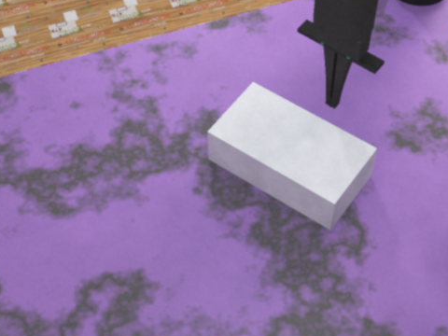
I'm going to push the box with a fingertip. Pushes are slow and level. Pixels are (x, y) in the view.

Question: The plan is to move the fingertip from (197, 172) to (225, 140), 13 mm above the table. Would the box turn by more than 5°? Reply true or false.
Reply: true
